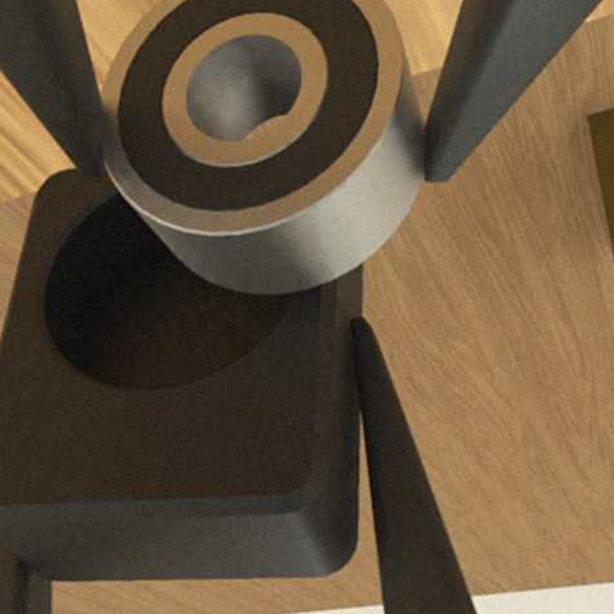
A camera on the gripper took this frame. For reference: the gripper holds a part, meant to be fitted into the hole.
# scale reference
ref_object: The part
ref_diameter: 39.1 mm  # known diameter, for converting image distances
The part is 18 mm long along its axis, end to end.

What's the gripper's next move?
Swing the part's rear end 7° to the right and 12° further from the camera, pivoting on its leading end. Shift the part 20.6 mm to the left and 2.4 mm nearer to the camera. Then guide it straight in.
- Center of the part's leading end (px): (283, 162)
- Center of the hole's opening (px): (168, 267)
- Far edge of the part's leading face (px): (233, 61)
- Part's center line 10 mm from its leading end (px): (262, 124)
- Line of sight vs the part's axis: 34°
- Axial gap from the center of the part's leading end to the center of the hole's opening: 7.8 mm
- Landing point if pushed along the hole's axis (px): (295, 199)
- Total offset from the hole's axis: 20.8 mm
